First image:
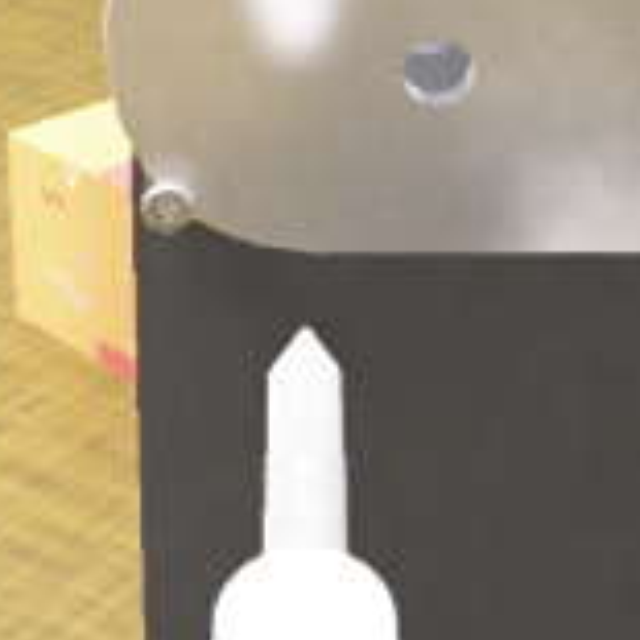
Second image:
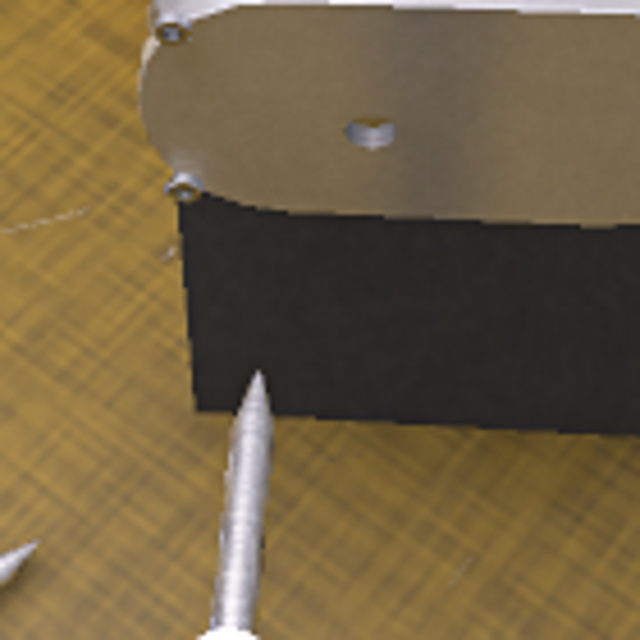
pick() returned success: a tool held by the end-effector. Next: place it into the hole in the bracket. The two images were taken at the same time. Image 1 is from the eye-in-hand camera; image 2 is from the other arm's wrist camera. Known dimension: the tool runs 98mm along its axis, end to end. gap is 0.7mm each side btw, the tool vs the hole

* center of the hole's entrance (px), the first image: (438, 73)
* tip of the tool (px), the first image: (305, 333)
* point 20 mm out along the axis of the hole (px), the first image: (456, 159)
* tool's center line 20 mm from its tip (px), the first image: (305, 466)
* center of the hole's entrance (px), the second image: (370, 131)
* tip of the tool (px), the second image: (258, 374)
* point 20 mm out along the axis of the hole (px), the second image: (364, 256)
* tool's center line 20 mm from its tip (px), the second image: (244, 515)
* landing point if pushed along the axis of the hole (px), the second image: (276, 172)
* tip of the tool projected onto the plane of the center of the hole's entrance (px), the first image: (301, 168)

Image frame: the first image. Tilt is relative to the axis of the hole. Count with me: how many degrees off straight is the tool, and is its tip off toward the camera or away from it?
2 degrees, away from the camera.

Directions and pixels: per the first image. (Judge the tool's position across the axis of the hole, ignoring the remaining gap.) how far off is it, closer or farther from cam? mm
farther, 7.9 mm

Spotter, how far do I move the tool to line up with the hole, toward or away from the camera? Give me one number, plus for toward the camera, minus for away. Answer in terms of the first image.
+7.9 mm

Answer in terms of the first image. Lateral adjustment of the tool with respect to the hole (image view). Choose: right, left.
Right

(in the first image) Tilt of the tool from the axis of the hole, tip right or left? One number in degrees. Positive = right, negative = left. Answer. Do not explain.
0
